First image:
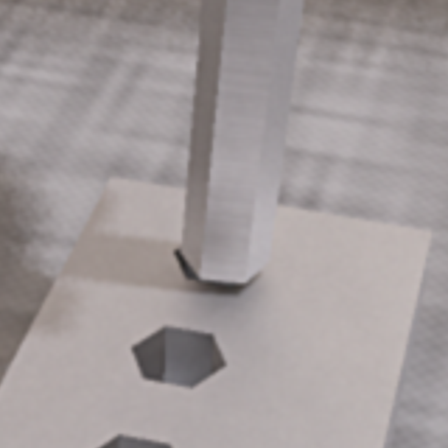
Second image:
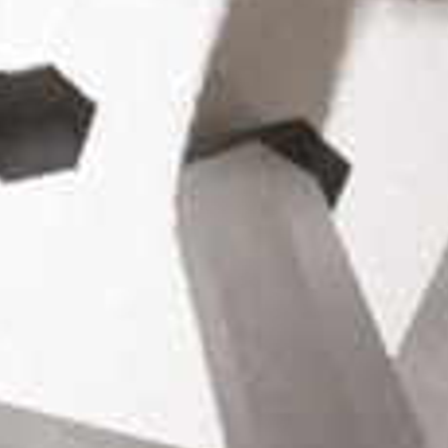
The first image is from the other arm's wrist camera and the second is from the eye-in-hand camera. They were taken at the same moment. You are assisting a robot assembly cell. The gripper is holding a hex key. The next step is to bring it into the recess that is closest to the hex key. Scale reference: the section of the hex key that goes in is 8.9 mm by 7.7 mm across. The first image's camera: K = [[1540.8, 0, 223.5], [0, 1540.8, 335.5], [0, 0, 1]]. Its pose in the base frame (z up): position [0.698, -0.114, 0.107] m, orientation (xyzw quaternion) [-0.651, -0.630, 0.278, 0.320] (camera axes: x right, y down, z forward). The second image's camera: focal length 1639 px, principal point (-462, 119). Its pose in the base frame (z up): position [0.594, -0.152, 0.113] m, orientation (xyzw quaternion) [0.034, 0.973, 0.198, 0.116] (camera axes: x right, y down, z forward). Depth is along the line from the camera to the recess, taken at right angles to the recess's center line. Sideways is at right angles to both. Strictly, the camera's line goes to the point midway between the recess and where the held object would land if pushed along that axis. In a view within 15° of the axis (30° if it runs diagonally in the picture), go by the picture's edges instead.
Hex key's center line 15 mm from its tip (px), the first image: (238, 134)
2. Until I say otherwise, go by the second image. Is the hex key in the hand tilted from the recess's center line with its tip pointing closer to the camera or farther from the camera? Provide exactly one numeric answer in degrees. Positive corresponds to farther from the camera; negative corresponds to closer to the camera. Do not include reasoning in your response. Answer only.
-2
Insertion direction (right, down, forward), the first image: [-0.04, 0.77, 0.64]
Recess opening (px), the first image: (217, 259)
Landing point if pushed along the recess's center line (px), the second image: (238, 190)
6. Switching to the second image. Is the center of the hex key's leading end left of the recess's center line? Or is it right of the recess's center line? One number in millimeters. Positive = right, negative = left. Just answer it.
-2
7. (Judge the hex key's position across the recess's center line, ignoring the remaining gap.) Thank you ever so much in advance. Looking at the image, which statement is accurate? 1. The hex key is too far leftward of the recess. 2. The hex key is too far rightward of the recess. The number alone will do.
1
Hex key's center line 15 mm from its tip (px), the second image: (284, 330)
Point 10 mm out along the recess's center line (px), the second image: (307, 257)
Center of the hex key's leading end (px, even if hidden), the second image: (242, 200)
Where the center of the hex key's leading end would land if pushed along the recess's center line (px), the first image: (224, 271)
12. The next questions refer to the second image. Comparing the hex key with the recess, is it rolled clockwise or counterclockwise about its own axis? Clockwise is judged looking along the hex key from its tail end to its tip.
Counterclockwise
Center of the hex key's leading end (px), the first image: (224, 260)
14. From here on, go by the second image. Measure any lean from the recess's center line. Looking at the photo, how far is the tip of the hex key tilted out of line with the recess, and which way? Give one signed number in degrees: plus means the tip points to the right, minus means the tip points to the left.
2°
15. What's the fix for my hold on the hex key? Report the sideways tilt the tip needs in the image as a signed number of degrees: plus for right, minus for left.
-2°
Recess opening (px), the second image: (274, 182)
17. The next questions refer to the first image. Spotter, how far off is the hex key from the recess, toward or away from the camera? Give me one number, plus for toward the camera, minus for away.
+2 mm
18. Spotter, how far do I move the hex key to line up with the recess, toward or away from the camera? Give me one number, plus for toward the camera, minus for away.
-2 mm
